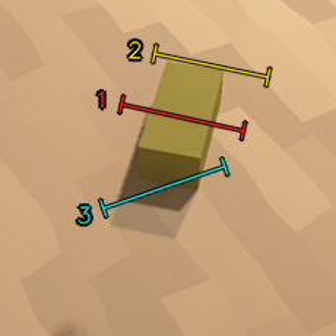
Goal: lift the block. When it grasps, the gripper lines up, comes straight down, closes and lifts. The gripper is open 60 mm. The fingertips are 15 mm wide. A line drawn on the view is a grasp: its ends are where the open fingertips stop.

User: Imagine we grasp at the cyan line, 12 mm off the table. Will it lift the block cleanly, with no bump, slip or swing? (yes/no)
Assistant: no
